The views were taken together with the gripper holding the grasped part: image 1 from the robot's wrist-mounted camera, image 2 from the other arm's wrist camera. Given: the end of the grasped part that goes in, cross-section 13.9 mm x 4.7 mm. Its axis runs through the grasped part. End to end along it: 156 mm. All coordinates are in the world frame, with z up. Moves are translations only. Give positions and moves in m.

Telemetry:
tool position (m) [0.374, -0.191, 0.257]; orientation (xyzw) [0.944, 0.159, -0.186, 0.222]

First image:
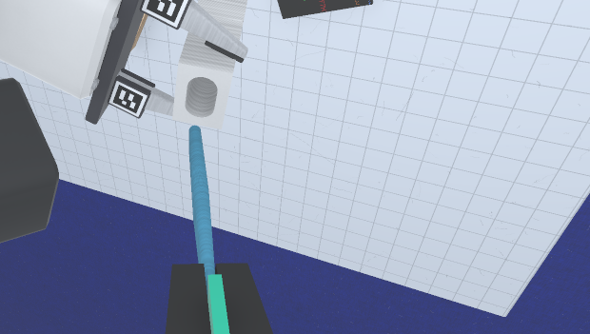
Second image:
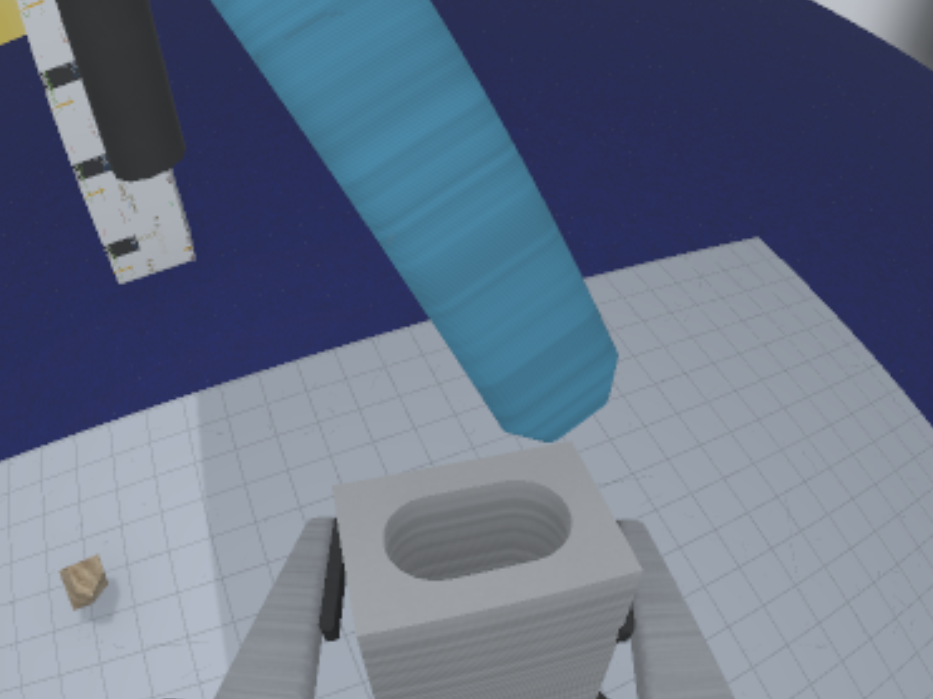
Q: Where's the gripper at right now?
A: [0.374, -0.191, 0.257]
